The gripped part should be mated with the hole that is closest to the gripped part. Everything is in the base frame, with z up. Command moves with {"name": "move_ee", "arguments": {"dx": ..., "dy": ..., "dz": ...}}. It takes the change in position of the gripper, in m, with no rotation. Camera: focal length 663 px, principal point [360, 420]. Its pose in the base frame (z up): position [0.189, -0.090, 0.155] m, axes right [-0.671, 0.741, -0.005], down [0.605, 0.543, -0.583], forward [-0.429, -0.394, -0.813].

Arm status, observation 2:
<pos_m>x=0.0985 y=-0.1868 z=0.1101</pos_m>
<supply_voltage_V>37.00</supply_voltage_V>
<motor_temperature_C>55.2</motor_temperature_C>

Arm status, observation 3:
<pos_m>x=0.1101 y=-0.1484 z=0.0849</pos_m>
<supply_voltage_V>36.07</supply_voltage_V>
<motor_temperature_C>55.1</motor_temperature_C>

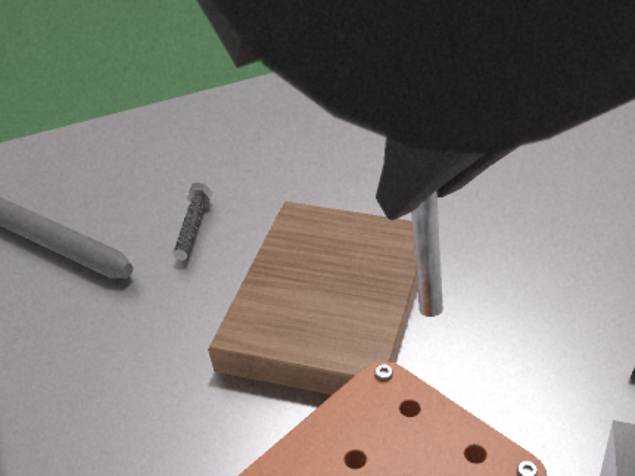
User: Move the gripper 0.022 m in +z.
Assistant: {"name": "move_ee", "arguments": {"dx": 0.0000, "dy": 0.0000, "dz": 0.0220}}
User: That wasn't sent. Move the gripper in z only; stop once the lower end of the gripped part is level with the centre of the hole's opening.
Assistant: {"name": "move_ee", "arguments": {"dx": 0.0000, "dy": 0.0000, "dz": -0.0366}}
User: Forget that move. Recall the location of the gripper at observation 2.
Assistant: x=0.0985 y=-0.1868 z=0.1101
